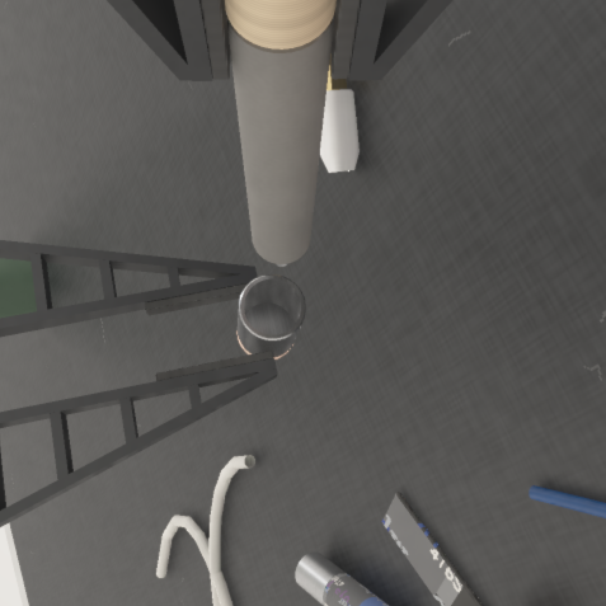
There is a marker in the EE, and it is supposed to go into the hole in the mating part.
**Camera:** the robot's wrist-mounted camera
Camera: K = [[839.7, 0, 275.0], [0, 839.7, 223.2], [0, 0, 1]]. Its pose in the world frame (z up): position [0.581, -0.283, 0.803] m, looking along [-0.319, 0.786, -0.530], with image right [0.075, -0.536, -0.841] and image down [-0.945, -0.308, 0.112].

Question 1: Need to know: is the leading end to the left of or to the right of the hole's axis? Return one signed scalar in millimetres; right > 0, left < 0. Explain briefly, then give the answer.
Leading end at [281, 265], hole at [272, 306]
Gap along the axis ≈ 5.1 mm
Pushed straight in, it lands at [280, 271]
Its miss has a component of 7.6 px right
Scale that way ≈ 3.74 px/mm
Offset = 7.6 / 3.74 = 2.0 mm
Answer: 2.0

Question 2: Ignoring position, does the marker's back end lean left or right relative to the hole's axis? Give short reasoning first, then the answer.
Leading end at [281, 265]
50 mm back along its center line: [281, 201]
If it were straight, that would be at [297, 199]
The difference has a component of 15.9 px left
At about 4.82 px/mm, that's 15.9 / 4.82 = 3.3 mm
Its back end leans asin(3.3 / 50) = 4° that way, so its leading end points right
Answer: Left

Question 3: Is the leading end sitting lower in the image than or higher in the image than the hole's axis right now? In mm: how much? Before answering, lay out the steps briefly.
Leading end at [281, 265], hole at [272, 306]
Gap along the axis ≈ 5.1 mm
Pushed straight in, it lands at [280, 271]
Its miss has a component of 35.7 px toward the top of the picture
Scale that way ≈ 3.64 px/mm
Offset = 35.7 / 3.64 = 9.8 mm
Answer: Higher, 9.8 mm

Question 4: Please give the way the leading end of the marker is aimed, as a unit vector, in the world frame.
[-0.60, 0.65, -0.47]

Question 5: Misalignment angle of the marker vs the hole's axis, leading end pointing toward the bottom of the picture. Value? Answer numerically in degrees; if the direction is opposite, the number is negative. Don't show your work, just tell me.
-1

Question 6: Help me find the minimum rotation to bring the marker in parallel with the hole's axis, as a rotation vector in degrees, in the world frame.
[3, 2, -1]

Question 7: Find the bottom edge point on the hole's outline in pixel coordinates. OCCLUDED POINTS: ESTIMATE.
[272, 334]
